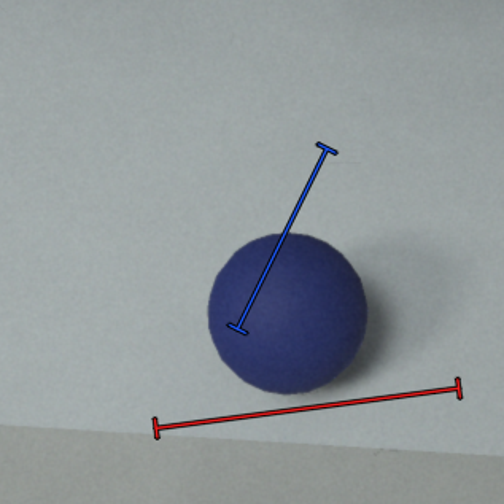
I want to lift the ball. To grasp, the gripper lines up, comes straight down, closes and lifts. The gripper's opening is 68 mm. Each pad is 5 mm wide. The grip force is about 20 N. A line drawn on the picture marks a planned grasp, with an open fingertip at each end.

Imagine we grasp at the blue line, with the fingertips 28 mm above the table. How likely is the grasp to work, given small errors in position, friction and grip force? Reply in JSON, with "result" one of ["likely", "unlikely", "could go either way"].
{"result": "unlikely"}
